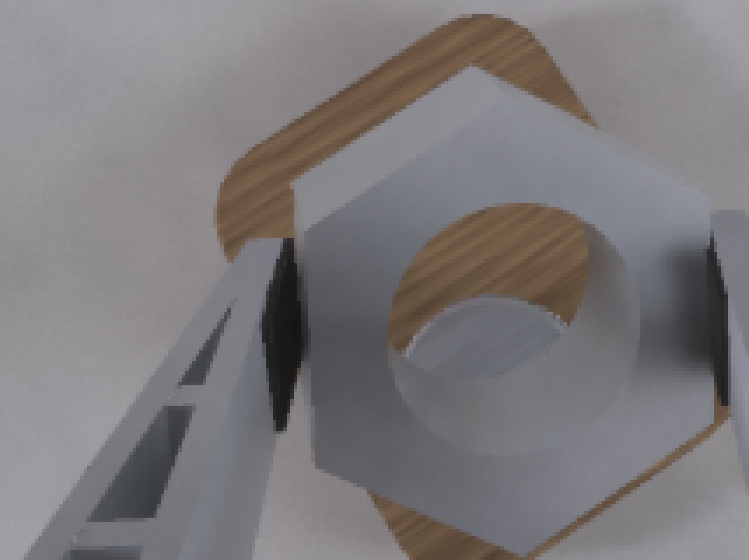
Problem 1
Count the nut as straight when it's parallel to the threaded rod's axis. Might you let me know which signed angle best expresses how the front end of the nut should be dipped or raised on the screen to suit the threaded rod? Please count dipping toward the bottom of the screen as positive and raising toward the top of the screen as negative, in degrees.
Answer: +18°
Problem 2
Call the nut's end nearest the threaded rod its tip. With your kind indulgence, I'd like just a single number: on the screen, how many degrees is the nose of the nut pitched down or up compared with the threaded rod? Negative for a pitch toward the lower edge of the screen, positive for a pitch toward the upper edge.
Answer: +18°
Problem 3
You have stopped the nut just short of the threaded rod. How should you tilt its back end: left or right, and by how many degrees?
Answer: Left, 13°
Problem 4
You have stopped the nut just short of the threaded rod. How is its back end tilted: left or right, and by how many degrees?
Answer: Right, 13°
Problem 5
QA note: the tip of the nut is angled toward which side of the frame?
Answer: Left
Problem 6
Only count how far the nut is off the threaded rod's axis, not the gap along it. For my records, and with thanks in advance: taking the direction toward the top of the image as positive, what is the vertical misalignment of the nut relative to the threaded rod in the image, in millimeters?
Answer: +14.2 mm
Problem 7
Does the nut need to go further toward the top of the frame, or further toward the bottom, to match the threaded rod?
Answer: Further toward the bottom
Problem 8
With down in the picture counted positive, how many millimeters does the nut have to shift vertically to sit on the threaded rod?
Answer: 14.2 mm
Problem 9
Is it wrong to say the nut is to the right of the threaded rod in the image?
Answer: Yes
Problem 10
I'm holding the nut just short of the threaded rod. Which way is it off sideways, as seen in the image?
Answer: Left.
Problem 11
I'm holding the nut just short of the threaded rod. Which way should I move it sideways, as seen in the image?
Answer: Right.
